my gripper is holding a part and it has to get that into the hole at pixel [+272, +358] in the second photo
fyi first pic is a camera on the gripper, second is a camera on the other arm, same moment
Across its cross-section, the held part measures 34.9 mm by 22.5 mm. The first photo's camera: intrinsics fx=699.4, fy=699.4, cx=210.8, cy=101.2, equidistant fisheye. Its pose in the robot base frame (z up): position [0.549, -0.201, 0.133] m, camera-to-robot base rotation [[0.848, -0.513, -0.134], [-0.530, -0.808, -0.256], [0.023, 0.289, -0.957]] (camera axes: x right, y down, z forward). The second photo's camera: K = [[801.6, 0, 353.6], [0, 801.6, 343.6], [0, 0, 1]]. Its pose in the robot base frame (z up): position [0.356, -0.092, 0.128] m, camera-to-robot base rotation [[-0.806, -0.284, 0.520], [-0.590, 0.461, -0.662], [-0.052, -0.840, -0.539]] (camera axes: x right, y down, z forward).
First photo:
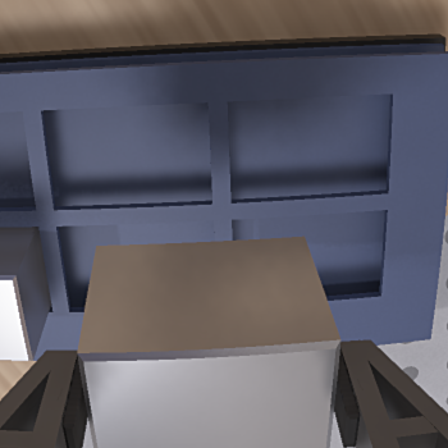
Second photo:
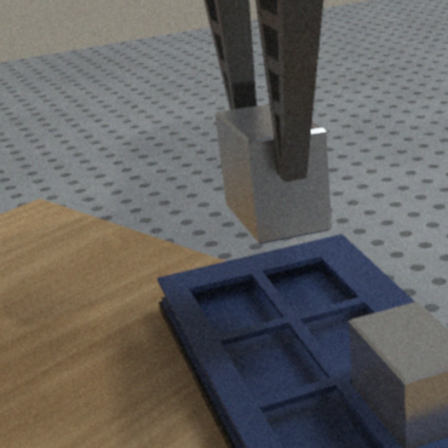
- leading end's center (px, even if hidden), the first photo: x=202, y=294
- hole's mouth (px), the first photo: x=127, y=158
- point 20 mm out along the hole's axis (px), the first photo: x=118, y=196
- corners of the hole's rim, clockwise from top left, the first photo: x=40, y=110, x=208, y=102, x=212, y=204, x=53, y=210
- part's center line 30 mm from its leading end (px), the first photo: x=212, y=412
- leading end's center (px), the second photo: x=276, y=218
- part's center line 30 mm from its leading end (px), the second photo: x=267, y=120
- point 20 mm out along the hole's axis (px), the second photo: x=265, y=303
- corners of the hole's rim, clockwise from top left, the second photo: x=219, y=341, x=288, y=322, x=330, y=377, x=254, y=400
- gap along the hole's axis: 39.0 mm
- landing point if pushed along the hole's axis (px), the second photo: x=289, y=326
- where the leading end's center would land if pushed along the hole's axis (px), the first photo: x=200, y=201
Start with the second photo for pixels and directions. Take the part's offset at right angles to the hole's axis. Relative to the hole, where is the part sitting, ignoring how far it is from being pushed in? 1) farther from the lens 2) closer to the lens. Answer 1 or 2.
1
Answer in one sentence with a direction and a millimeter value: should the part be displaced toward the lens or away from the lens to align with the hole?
It should be displaced 18.0 mm toward the lens.
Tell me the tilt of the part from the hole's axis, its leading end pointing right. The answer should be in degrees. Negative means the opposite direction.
-1.1
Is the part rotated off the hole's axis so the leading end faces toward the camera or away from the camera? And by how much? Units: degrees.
toward, 2.1°
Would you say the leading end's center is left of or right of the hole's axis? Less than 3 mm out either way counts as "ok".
right
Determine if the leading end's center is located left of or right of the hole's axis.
right
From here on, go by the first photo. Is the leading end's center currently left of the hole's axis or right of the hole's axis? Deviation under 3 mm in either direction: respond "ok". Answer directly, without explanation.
right
